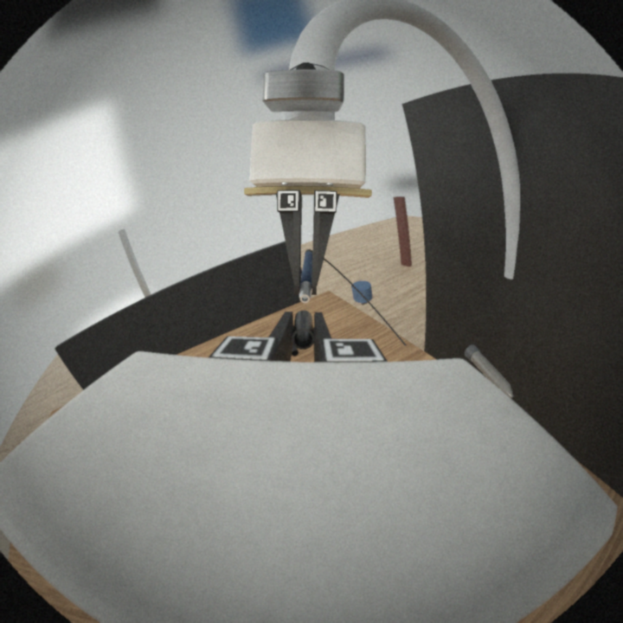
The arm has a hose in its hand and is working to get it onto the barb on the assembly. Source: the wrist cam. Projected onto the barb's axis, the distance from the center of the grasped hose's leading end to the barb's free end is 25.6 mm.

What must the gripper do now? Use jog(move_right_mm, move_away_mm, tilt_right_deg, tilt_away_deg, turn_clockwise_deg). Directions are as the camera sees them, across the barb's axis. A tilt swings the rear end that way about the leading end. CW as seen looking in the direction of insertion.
jog(-0.3, -2.7, -1, 15, 0)
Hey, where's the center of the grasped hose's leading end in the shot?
(303, 318)
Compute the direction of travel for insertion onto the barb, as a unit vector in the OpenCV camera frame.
[0.02, -0.49, 0.87]
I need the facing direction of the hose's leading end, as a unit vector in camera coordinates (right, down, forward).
[-0.03, -0.25, 0.97]
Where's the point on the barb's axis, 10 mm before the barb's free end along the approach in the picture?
(304, 304)
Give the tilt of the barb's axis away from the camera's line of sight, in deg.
26.5 degrees
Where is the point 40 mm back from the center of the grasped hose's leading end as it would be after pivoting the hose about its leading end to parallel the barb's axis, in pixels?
(300, 354)
